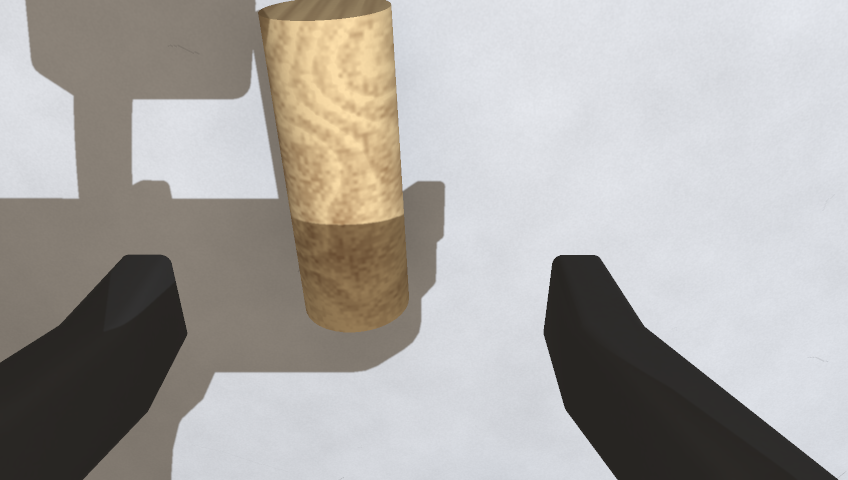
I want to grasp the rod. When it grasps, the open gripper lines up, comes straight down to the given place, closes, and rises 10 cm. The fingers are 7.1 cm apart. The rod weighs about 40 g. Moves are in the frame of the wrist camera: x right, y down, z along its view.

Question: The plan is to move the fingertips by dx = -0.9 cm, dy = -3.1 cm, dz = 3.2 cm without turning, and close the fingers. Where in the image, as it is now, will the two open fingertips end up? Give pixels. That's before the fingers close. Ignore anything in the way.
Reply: (192, 160) and (484, 161)

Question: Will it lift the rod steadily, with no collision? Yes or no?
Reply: No

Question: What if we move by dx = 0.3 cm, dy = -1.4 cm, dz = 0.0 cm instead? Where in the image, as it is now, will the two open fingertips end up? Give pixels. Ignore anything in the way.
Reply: (195, 226) and (563, 227)

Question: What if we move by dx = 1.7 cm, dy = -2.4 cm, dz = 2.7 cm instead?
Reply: (296, 183) and (597, 184)
